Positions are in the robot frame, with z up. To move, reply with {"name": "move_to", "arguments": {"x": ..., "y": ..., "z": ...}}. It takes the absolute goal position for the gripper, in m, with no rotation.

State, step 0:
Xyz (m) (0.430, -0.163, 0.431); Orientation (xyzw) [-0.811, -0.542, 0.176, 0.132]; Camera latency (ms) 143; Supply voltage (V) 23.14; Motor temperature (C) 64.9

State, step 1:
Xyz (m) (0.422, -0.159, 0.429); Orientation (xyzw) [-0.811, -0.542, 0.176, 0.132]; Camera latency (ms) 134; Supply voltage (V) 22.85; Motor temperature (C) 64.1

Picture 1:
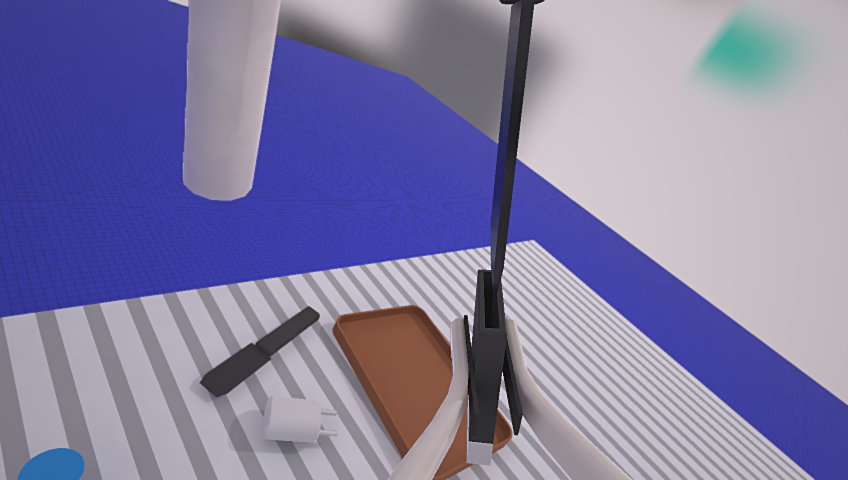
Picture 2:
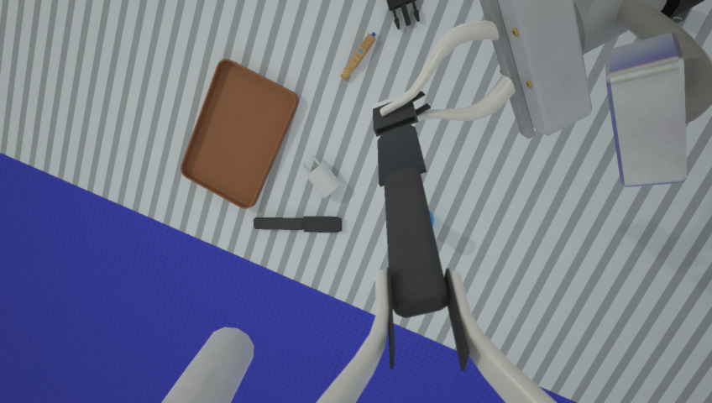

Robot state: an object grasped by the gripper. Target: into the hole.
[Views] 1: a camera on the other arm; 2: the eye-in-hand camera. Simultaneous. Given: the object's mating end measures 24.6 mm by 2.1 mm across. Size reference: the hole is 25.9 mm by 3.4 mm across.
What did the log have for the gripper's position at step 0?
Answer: (0.430, -0.163, 0.431)
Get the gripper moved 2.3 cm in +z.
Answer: {"name": "move_to", "arguments": {"x": 0.422, "y": -0.159, "z": 0.452}}
